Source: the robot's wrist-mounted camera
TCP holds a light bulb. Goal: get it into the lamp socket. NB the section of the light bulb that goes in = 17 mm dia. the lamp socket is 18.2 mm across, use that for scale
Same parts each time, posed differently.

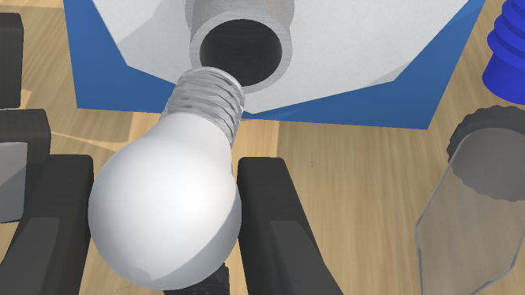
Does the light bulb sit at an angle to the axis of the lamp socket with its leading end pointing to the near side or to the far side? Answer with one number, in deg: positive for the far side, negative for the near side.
0
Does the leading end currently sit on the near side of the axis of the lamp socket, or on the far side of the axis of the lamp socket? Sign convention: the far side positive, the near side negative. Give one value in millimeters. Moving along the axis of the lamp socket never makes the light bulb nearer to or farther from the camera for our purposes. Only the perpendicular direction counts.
+9.7
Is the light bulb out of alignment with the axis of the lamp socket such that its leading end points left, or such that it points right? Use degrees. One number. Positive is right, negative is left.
+13
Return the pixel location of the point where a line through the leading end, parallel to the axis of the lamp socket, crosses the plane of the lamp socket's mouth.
(211, 88)
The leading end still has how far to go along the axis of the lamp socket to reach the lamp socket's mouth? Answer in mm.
1.9 mm

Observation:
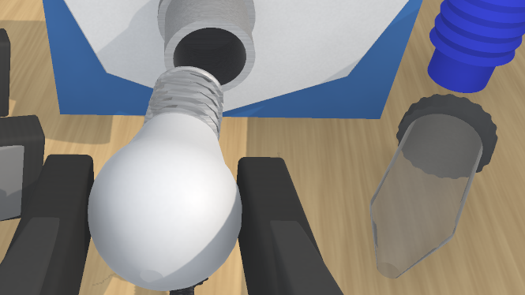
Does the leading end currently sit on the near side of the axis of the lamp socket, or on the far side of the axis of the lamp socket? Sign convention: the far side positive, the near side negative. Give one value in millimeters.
+0.8
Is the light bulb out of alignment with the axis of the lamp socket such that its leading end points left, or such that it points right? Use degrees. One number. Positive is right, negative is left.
+8
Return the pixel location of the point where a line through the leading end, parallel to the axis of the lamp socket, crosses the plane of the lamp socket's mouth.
(187, 62)
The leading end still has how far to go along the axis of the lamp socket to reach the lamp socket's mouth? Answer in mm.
12.1 mm

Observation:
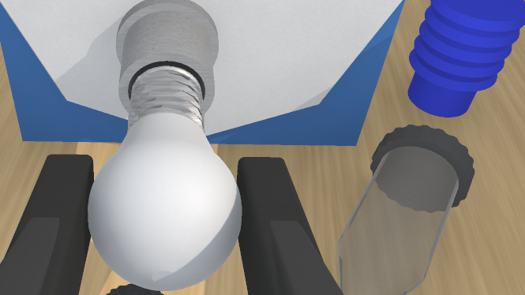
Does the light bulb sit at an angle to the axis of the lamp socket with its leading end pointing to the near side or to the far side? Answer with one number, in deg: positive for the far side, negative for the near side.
0
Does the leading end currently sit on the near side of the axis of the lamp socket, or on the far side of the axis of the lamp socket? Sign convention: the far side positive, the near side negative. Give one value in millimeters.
0.0
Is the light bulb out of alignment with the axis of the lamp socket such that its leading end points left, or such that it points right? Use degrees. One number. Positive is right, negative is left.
0
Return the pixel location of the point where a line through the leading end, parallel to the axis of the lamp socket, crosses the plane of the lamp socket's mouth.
(166, 92)
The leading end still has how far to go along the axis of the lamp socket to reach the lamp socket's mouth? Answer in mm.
0.2 mm

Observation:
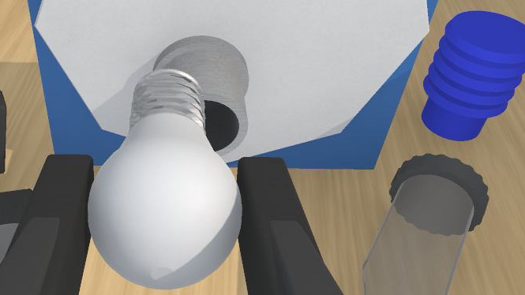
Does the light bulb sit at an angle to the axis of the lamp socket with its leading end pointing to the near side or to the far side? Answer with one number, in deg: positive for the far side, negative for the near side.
+2
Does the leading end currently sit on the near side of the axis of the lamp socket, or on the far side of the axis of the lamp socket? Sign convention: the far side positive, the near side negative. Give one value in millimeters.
-11.7
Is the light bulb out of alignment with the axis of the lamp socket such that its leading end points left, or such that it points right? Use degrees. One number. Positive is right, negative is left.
+1
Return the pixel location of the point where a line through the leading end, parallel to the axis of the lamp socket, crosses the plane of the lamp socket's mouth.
(168, 92)
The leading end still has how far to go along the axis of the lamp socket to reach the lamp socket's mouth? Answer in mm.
1.3 mm

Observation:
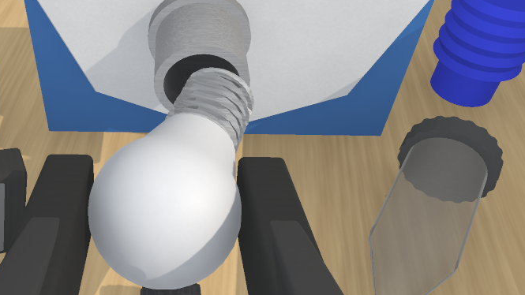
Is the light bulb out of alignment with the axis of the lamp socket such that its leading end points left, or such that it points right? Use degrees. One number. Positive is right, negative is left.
+20
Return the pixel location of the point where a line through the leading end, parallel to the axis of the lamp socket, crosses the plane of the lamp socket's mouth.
(218, 85)
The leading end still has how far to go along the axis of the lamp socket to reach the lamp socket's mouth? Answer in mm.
3.6 mm
